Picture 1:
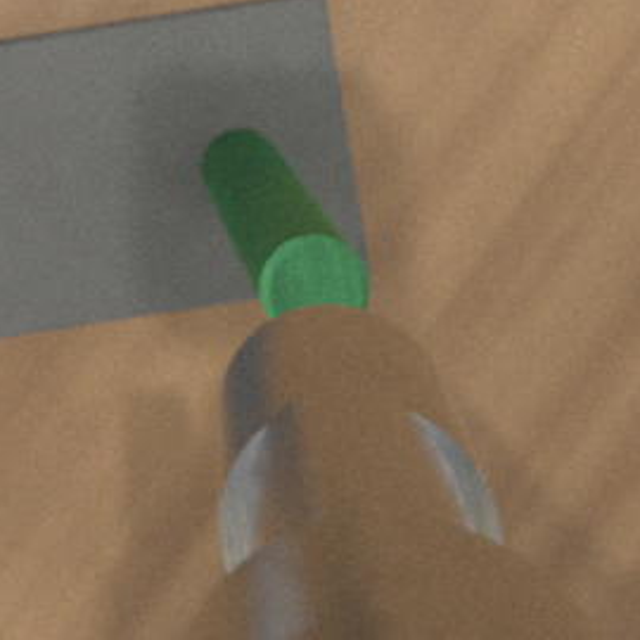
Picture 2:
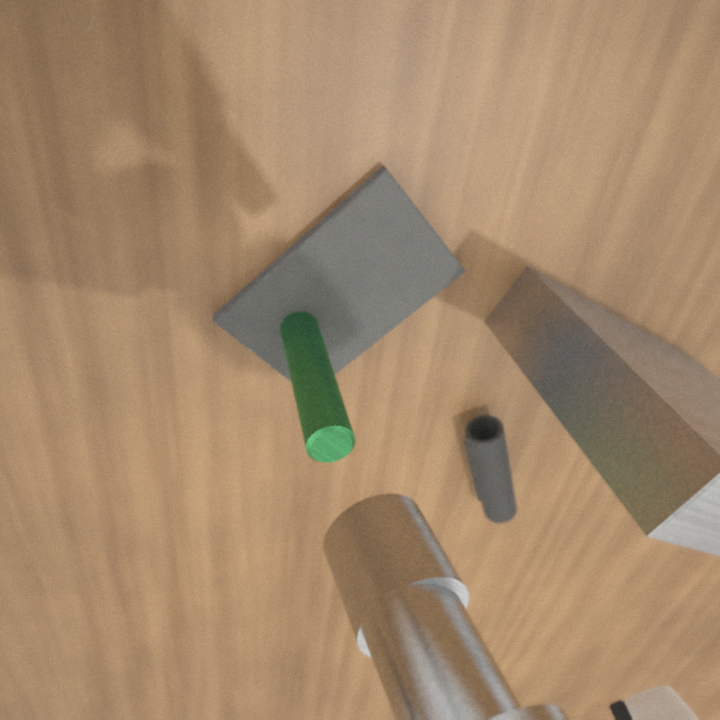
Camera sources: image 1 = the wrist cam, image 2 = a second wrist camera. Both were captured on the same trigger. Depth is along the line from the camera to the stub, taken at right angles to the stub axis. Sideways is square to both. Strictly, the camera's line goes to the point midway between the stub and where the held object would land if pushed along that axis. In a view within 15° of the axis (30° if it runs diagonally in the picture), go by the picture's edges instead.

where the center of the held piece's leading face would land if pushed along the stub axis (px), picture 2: x=343, y=434
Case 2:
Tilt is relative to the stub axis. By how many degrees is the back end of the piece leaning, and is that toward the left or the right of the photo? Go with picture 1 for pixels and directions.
6.8°, toward the left.
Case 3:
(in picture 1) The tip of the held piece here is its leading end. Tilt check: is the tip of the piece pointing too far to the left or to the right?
right
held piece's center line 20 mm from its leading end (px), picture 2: x=419, y=630
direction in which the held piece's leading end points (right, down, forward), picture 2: [-0.34, -0.51, 0.79]
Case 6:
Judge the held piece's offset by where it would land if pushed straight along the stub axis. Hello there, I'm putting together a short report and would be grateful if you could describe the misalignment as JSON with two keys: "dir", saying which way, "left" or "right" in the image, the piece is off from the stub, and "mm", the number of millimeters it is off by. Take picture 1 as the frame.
{"dir": "left", "mm": 4.1}
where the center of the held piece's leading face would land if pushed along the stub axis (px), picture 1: x=277, y=306
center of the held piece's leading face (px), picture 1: x=334, y=419
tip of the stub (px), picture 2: x=331, y=447
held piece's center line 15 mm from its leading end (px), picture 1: x=353, y=514
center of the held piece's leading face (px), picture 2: x=372, y=531
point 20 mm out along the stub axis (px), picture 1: x=366, y=374
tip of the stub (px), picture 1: x=316, y=292
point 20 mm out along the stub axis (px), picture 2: x=351, y=521
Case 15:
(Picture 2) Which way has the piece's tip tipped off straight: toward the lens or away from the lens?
Away from the lens, by 2.7°.
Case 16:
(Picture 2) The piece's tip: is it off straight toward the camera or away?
Away, by 2.7°.
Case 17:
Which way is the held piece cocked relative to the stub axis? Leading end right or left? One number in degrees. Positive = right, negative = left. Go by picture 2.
-7.2
